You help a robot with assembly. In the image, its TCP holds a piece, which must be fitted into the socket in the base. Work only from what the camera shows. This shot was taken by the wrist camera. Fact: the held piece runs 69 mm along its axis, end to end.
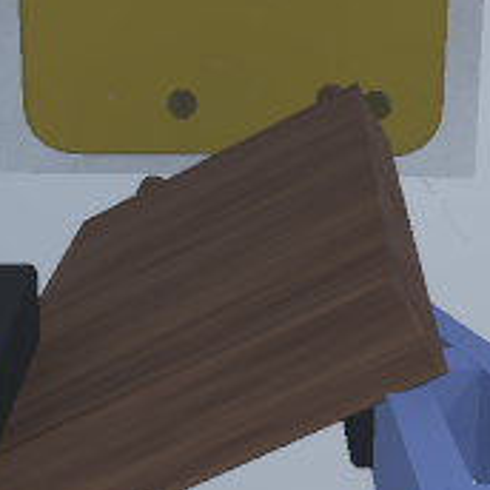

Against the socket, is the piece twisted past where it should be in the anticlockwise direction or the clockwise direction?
anticlockwise
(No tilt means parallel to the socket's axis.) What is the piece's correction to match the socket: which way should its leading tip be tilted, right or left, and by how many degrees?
Left, 3 degrees
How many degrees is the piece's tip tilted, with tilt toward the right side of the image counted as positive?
3°
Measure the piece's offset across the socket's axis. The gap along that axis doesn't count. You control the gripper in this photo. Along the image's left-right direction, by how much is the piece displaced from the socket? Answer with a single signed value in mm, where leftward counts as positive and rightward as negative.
+5.4 mm
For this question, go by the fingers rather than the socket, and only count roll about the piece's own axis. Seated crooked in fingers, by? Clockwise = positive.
-29°
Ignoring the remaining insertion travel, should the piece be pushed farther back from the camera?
No.
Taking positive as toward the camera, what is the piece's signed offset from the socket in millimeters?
-3.4 mm
